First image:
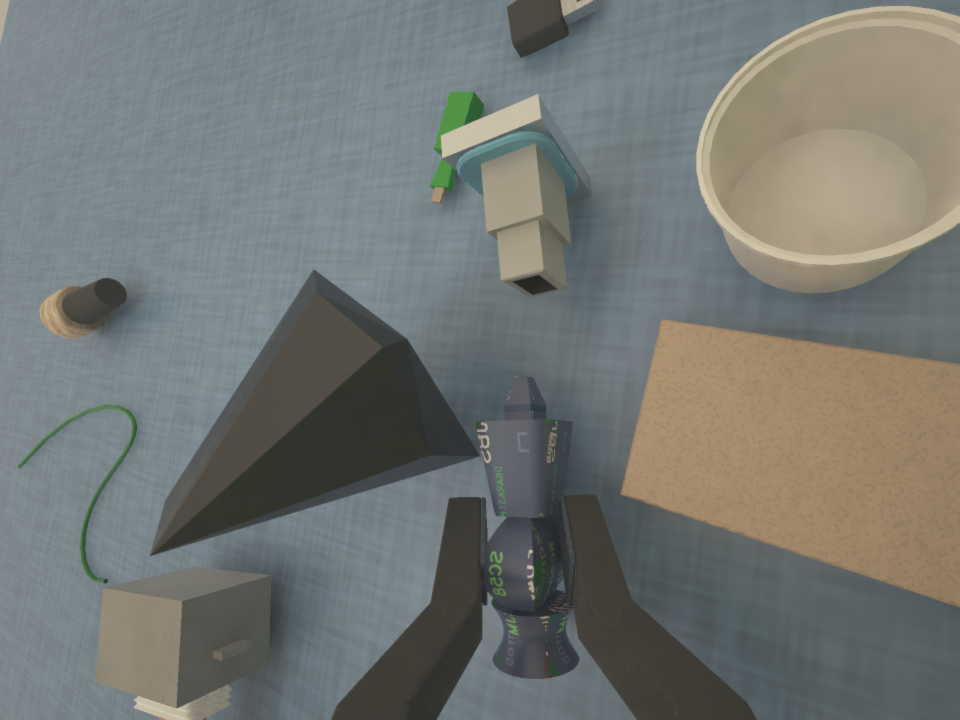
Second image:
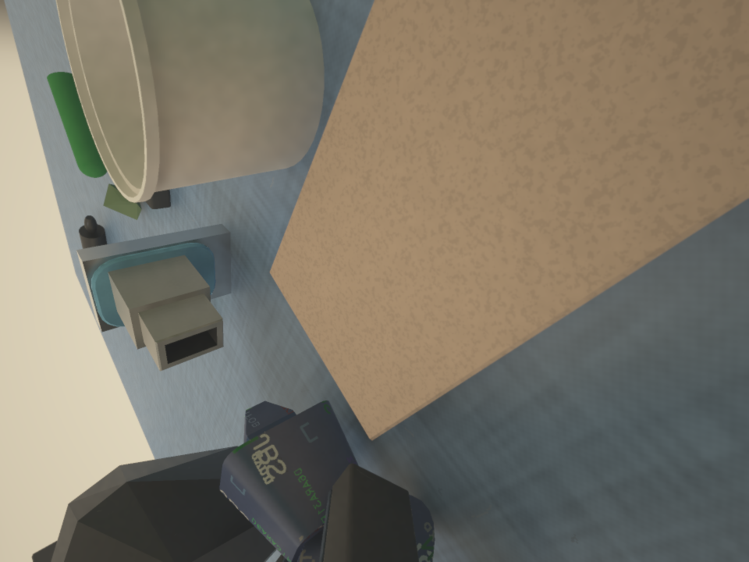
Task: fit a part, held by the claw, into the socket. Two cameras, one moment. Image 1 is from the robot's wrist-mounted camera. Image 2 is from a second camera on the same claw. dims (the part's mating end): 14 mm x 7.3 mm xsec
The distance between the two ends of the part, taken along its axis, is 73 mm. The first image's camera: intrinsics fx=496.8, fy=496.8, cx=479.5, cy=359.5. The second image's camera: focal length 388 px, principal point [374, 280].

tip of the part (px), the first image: [524, 377]
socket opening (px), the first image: [535, 285]
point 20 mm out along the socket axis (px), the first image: [542, 358]
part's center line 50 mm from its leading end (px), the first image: [532, 564]
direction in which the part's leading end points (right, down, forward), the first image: [-0.02, -0.99, 0.16]
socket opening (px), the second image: [192, 345]
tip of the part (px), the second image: [254, 408]
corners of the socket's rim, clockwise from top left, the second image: [164, 345], [216, 326], [217, 345], [167, 364]
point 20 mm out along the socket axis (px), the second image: [224, 393]
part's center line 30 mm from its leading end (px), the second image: [316, 500]
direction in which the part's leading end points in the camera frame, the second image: [-0.65, -0.59, 0.49]
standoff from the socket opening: 23.1 mm
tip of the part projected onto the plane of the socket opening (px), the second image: [218, 355]
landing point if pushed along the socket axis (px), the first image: [517, 298]

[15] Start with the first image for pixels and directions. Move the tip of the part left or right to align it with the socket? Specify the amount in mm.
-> right, 5.3 mm

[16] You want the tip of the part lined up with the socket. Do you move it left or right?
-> right

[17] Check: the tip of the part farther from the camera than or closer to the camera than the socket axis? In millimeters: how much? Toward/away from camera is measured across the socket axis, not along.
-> farther, 9.9 mm

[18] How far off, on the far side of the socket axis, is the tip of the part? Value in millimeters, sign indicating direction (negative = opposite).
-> 9.9

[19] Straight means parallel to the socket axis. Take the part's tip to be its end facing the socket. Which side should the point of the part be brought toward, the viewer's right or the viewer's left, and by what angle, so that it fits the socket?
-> The viewer's left, 3°

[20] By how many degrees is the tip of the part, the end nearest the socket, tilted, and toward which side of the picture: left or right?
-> 3° to the right

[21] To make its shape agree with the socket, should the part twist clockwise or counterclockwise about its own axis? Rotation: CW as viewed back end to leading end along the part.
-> counterclockwise

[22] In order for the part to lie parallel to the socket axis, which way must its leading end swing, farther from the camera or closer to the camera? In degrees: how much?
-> farther, 1 degree

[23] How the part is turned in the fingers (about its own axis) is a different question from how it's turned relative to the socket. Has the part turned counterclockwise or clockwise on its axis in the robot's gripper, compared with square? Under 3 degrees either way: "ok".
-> counterclockwise
